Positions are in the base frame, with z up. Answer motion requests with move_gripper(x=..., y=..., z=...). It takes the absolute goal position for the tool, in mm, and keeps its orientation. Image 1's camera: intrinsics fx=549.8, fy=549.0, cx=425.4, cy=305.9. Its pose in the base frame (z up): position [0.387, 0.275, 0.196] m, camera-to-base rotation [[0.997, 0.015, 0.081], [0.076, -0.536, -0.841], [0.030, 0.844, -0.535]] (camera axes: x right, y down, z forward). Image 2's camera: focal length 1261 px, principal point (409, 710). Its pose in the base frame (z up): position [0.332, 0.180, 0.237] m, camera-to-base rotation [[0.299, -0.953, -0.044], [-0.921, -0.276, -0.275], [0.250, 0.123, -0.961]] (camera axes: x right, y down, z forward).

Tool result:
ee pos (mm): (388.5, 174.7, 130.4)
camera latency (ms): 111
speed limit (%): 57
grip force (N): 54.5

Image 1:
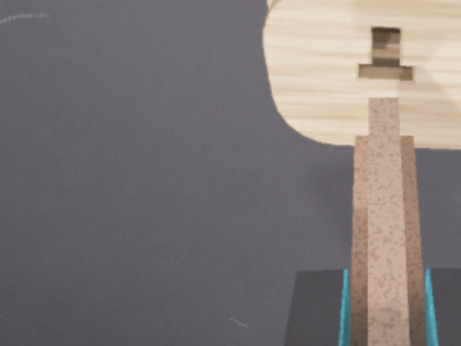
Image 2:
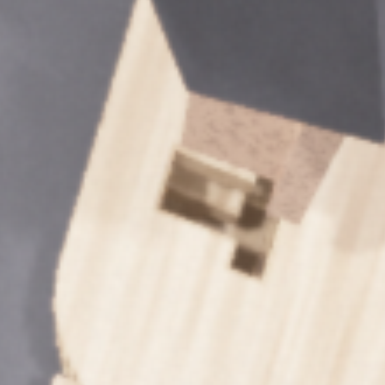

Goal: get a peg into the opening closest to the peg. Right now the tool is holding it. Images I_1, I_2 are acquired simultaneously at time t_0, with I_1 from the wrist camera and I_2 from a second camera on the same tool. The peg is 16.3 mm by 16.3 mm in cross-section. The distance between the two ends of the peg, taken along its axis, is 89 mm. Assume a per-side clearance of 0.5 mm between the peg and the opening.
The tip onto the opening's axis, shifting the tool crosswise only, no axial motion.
move_gripper(x=388.7, y=175.1, z=130.4)
